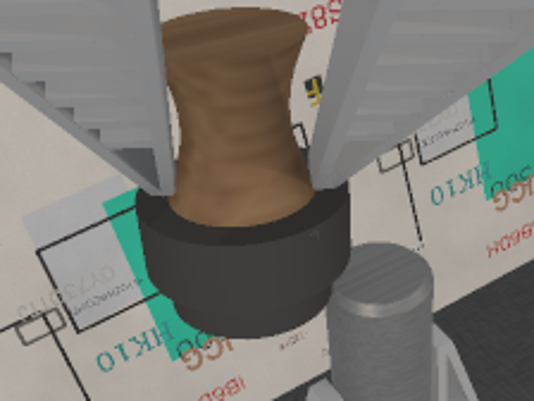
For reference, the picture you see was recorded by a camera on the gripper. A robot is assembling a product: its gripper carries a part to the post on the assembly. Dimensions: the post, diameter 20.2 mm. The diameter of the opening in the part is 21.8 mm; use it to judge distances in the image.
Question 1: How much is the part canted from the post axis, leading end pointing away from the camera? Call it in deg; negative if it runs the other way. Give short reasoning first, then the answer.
If it were straight, the part would be seen about 48° from end-on
It's seen about 55° from end-on
Its rear end leans 55 - 48 = 7° farther from the camera, so its leading end points closer to the camera
Answer: -7

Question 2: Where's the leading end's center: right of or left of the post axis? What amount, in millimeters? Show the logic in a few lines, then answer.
Leading end at [252, 290], post at [377, 271]
Gap along the axis ≈ 2.4 mm
Pushed straight on, it lands at [254, 299]
Its miss has a component of 125.5 px left
Scale that way ≈ 5.55 px/mm
Offset = 125.5 / 5.55 = 22.6 mm
Answer: left, 22.6 mm

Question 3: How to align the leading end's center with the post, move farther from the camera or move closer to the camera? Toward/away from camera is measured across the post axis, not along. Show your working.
Leading end at [252, 290], post at [377, 271]
Gap along the axis ≈ 2.4 mm
Pushed straight on, it lands at [254, 299]
Its miss has a component of 15.7 px closer to the camera
Scale that way ≈ 3.75 px/mm
Offset = 15.7 / 3.75 = 4.2 mm
Answer: farther

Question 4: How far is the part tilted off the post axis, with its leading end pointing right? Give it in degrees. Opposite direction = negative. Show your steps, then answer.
Leading end at [252, 290]
30 mm back along its center line: [236, 135]
If it were straight, that would be at [228, 147]
The difference has a component of 7.3 px right
At about 6.39 px/mm, that's 7.3 / 6.39 = 1.1 mm
Its rear end leans asin(1.1 / 30) = 2° that way, so its leading end points left
Answer: -2
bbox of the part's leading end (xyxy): [172, 247, 332, 340]
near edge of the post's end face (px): [383, 304]
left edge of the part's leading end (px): [172, 295]
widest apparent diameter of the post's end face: 94 px
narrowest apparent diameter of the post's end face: 62 px
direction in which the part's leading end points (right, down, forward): [0.06, 0.85, 0.53]
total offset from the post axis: 23.0 mm
